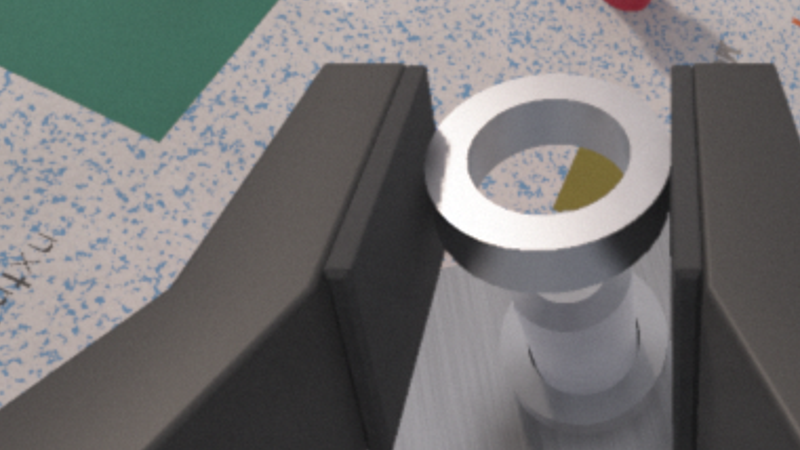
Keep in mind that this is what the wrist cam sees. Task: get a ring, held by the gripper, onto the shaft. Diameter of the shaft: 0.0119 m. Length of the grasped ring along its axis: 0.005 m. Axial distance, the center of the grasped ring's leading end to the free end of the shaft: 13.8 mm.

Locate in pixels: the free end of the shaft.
[567, 261]

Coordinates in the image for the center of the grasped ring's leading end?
[553, 200]

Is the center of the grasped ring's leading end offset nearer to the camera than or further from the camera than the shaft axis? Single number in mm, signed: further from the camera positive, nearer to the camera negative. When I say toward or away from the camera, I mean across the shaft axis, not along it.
-0.1

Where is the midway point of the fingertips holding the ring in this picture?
[555, 151]

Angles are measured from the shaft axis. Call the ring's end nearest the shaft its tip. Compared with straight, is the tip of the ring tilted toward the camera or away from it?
The tip is tilted 17° toward the camera.

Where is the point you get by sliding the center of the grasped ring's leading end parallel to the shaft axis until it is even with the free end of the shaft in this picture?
[567, 262]

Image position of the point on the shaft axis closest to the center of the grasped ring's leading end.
[553, 199]

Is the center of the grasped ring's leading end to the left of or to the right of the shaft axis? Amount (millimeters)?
0.0 mm

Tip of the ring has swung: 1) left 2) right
1

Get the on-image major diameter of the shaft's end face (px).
86

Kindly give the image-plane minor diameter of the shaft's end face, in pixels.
80

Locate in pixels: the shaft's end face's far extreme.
[558, 223]
